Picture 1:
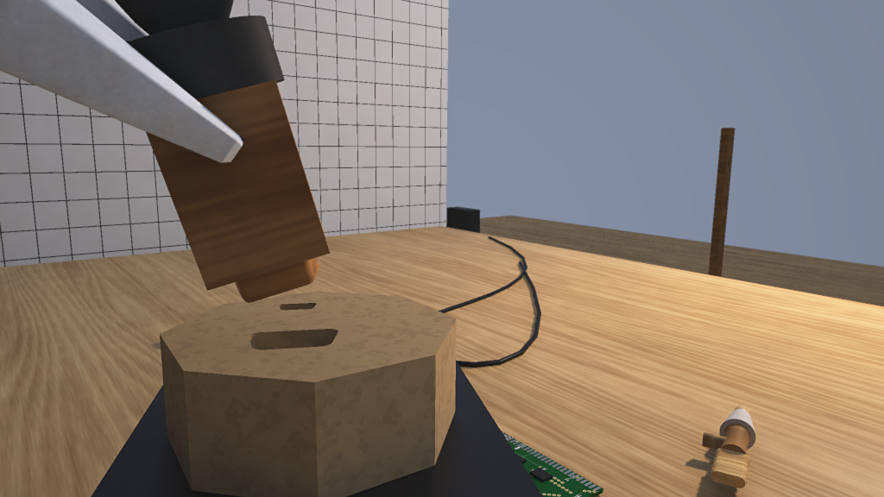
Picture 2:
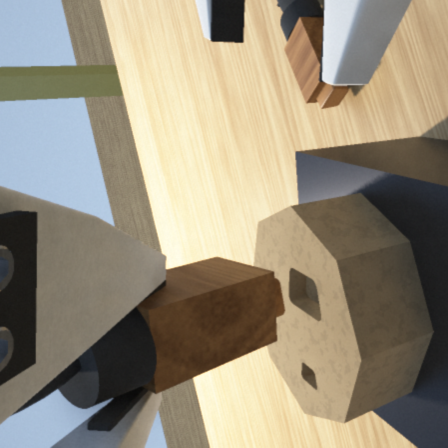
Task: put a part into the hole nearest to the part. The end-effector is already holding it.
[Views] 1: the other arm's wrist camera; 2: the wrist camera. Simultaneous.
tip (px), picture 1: (280,286)
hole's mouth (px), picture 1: (293,338)
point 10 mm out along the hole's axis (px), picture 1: (291,294)
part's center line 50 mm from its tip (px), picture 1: (193,37)
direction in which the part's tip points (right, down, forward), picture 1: [0.24, 0.93, 0.28]
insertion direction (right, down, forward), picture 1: [-0.01, 0.99, 0.17]
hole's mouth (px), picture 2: (303,292)
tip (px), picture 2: (263,291)
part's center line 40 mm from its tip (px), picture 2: (119,340)
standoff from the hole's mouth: 12.9 mm
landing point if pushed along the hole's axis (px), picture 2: (305,279)
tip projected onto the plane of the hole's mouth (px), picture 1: (282,346)
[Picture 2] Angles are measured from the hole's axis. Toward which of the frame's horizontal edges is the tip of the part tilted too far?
Toward the top edge
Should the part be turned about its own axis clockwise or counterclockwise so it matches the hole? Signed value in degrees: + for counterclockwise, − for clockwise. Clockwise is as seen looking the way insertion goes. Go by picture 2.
-2.1
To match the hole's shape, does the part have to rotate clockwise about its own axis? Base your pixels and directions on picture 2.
yes
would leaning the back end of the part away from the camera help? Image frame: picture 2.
yes
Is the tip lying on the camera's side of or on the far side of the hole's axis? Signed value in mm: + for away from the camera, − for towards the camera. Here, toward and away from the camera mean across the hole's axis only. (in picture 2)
-3.8
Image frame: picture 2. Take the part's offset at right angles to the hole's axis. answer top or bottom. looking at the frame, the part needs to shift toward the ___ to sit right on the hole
bottom
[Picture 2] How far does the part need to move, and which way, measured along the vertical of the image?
3.5 mm toward the bottom
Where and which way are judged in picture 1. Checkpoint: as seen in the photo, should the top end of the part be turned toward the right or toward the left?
right
